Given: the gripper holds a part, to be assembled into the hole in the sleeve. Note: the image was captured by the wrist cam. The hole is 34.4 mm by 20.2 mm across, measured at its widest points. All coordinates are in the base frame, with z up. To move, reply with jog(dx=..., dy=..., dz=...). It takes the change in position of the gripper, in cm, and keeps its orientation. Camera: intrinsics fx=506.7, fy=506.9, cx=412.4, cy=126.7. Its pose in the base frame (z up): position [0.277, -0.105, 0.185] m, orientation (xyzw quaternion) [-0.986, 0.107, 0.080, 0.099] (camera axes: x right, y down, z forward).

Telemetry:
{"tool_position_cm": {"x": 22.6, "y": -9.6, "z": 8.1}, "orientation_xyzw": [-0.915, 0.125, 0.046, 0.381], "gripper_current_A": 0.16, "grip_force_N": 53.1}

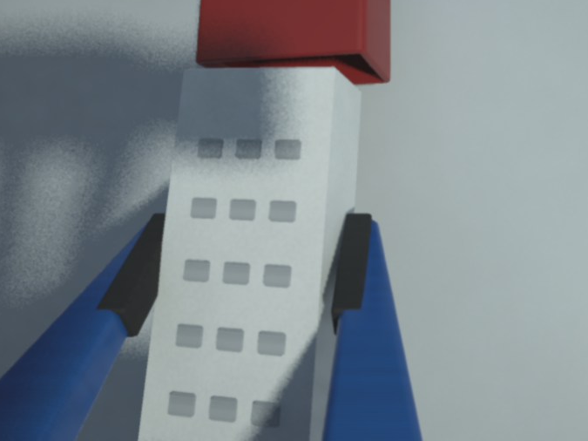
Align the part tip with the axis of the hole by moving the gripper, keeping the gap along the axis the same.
jog(dx=0.0, dy=0.0, dz=-1.2)
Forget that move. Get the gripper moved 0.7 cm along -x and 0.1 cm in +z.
jog(dx=-0.7, dy=0.0, dz=0.1)
